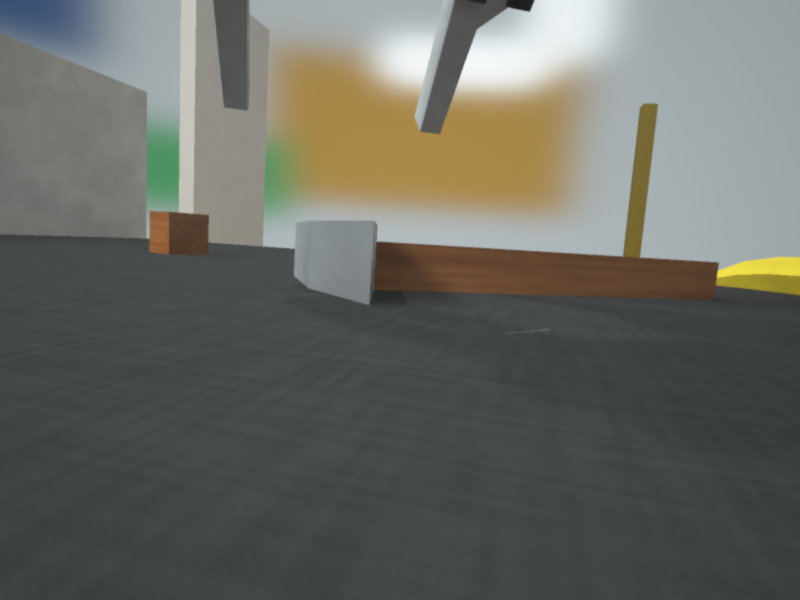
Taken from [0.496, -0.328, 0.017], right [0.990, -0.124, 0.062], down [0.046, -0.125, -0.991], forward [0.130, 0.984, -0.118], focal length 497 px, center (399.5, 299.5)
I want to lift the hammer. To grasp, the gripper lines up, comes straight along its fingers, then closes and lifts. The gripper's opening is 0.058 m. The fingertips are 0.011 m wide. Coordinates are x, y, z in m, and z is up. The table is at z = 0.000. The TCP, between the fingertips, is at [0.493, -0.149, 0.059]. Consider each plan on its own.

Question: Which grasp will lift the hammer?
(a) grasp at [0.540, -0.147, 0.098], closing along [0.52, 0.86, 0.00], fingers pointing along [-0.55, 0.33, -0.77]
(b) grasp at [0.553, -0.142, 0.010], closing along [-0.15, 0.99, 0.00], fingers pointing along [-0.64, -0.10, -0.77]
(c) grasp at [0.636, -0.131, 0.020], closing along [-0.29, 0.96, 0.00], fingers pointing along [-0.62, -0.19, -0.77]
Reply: (b)

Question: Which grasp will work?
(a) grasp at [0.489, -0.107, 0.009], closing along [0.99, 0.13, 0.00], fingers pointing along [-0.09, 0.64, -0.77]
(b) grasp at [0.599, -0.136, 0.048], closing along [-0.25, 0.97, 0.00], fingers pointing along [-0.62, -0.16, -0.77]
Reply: (a)

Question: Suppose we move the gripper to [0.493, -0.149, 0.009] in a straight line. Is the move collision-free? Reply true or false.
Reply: false

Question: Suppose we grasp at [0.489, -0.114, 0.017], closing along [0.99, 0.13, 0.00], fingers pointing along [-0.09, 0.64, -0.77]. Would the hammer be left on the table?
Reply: No.

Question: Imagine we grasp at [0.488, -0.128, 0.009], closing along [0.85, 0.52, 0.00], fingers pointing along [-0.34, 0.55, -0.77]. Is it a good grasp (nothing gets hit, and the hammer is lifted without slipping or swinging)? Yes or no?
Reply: Yes

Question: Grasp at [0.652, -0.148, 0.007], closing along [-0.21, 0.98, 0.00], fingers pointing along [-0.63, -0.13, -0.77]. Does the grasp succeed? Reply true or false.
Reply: false
